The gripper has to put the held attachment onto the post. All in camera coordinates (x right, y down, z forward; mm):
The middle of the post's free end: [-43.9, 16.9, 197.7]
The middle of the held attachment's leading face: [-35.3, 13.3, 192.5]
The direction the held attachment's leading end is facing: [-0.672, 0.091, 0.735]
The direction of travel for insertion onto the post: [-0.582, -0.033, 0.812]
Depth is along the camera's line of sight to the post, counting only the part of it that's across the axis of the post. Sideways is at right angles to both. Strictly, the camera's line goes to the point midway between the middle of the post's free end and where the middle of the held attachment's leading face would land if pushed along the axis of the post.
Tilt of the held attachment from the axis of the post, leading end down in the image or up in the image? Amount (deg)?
9° down
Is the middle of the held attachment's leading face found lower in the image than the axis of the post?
No
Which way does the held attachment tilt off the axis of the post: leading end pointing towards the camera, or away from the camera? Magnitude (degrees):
5° towards
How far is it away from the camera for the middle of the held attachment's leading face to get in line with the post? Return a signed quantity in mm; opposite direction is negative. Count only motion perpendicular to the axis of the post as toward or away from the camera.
-2.9
